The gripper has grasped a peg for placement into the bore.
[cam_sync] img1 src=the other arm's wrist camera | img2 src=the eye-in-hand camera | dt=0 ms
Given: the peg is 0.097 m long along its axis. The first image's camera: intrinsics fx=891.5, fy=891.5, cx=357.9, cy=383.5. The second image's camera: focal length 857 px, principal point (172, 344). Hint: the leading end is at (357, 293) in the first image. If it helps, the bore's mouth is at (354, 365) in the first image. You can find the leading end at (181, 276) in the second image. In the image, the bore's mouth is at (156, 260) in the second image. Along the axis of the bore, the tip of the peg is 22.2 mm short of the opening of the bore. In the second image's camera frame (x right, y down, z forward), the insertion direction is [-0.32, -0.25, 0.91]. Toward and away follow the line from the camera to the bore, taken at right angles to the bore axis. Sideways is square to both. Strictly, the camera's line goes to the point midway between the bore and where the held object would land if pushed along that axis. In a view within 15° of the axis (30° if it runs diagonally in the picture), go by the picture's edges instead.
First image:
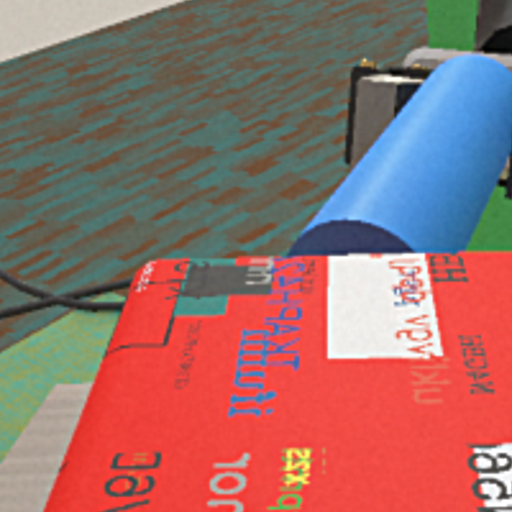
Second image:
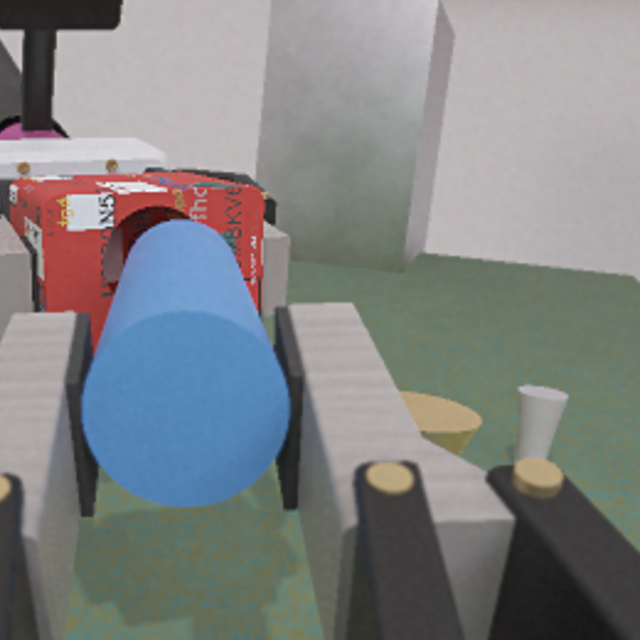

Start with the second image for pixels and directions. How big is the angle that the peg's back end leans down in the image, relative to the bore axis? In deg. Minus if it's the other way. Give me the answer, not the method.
+9

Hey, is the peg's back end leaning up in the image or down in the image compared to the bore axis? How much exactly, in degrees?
Down, 9 deg

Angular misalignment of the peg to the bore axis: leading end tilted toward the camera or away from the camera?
Away

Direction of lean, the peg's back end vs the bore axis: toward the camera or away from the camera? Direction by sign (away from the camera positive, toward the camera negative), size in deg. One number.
-16

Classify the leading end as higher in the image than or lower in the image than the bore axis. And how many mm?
Lower, 1 mm

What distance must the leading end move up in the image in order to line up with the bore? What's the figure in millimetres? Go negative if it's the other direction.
+1

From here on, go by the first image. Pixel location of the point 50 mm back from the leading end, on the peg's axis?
(427, 180)

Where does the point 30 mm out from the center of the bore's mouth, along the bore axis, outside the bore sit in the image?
(352, 271)

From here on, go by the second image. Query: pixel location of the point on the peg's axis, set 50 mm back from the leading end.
(182, 326)

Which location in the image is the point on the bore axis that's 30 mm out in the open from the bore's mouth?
(195, 281)

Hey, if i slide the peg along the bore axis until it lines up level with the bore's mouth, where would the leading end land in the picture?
(153, 261)

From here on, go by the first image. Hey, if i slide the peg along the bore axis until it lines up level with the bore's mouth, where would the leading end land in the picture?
(359, 365)
